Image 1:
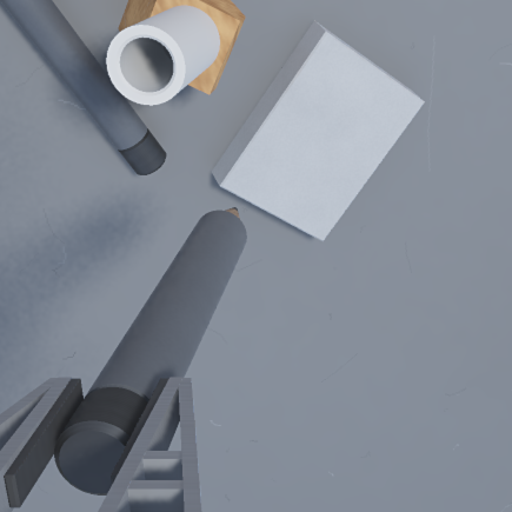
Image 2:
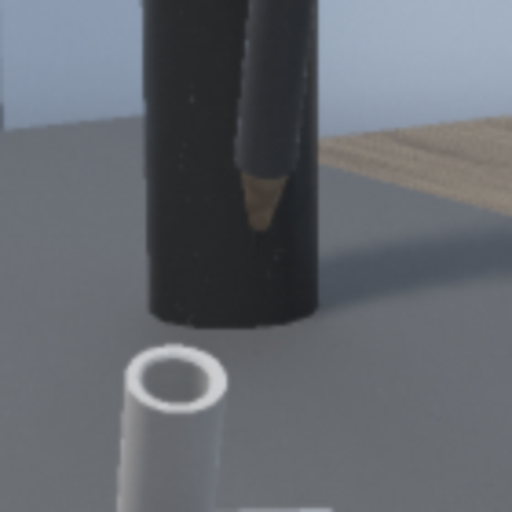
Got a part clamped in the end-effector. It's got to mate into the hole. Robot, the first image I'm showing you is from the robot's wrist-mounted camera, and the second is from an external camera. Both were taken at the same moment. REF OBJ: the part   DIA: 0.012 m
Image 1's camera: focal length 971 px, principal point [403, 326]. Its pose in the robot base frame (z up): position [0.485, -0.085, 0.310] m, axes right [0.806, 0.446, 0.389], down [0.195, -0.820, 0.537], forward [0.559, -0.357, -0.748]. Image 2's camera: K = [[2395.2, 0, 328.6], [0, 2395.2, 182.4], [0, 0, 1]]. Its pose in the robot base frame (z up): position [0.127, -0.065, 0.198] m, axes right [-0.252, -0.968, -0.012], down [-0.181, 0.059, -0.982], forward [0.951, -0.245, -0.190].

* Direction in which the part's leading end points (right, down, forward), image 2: [-0.10, 0.81, 0.58]
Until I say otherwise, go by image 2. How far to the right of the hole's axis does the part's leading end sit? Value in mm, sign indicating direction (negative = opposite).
+13
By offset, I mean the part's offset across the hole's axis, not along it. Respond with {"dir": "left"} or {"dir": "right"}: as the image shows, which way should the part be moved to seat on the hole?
{"dir": "left"}
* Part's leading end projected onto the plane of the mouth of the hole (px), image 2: [255, 261]
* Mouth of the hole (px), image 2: [176, 378]
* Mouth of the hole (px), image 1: [146, 65]
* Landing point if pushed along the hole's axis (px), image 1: [237, 204]
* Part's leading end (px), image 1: [235, 209]
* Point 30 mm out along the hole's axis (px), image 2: [186, 252]
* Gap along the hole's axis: 4 mm
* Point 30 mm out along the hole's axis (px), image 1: [111, 87]
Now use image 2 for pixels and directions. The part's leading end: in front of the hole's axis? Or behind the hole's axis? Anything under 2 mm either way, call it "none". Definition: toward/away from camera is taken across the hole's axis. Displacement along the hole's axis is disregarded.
Behind
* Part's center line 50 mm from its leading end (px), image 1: [196, 280]
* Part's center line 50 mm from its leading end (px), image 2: [278, 33]
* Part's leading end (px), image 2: [257, 244]
